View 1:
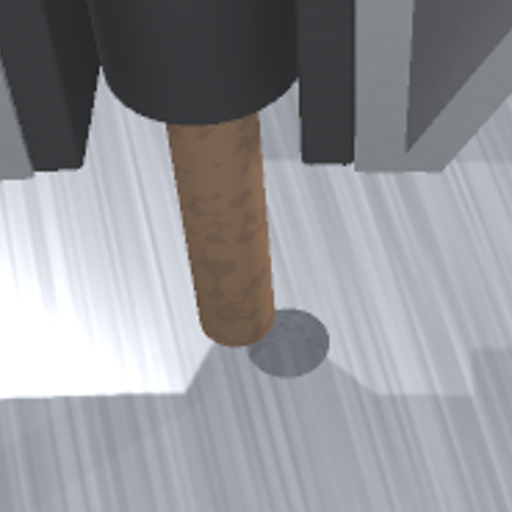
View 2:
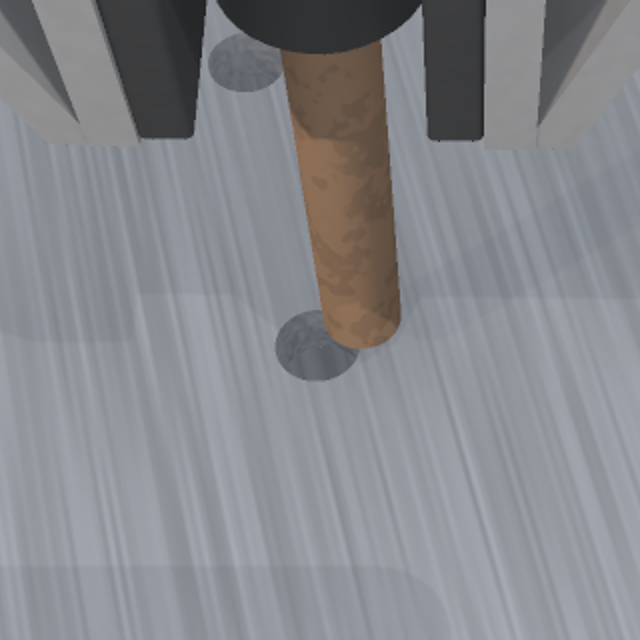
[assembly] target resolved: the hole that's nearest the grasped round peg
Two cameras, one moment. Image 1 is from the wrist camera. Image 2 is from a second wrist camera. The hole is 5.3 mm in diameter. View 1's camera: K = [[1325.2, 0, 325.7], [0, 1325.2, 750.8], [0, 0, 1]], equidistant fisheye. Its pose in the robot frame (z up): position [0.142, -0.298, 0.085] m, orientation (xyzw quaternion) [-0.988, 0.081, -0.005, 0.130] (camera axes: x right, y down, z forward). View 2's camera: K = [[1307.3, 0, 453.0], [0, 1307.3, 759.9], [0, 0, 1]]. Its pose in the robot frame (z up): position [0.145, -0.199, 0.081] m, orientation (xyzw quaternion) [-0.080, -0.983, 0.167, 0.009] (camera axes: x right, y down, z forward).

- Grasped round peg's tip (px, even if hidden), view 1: [237, 319]
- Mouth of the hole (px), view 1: [287, 342]
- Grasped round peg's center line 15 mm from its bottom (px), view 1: [218, 166]
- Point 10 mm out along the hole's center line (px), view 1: [281, 250]
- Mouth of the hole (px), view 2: [317, 345]
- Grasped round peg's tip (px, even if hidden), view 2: [362, 320]
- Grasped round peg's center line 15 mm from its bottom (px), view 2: [340, 125]
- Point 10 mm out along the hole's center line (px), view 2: [298, 231]
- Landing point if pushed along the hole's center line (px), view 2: [365, 347]
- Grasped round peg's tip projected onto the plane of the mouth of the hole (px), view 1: [240, 341]
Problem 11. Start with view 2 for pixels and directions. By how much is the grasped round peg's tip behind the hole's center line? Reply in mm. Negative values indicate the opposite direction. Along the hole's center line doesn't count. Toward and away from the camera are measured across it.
-0.6
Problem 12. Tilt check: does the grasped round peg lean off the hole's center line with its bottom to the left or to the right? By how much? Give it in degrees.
0.0°
